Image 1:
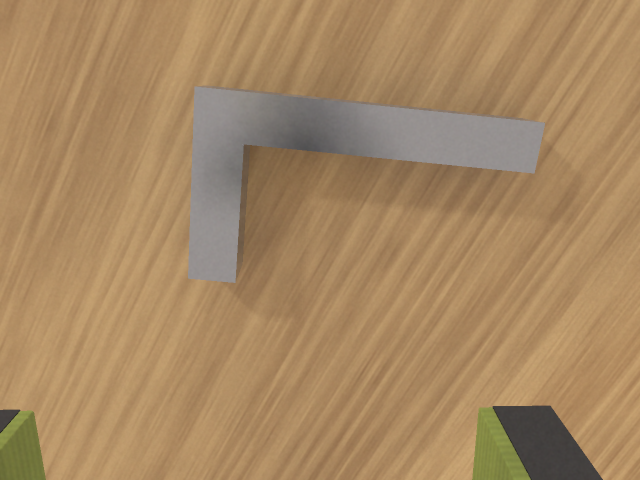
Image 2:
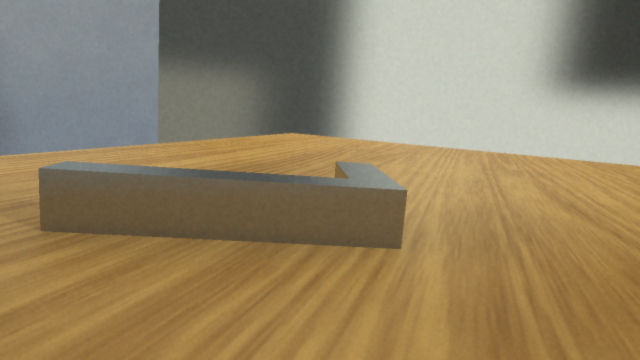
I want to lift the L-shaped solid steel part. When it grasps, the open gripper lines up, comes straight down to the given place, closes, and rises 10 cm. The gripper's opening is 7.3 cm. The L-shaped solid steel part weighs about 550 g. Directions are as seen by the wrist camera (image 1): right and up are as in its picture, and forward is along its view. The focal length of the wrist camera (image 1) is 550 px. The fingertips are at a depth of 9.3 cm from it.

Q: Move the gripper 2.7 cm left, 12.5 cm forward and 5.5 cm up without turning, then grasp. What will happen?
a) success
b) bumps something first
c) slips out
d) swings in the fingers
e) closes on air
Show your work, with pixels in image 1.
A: Open fingertips: (133, 192) and (317, 191)
Their height above the table: 0.5 cm
Way in: clear.
The fingers overlap it by 1.6 cm from their tips.
Width at the pads: 1.9 cm
Once gripped, the pads press on it head-on.
Weight: about 550 g
Center of mass: (320, 152), 4.3 cm horizontally from the middle of where it's gripped
The pads can hold that.
Answer: a

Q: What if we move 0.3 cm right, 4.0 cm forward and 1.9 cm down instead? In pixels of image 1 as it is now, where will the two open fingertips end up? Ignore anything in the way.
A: (138, 466) and (439, 464)

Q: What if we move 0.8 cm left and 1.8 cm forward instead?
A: (48, 420) and (410, 417)
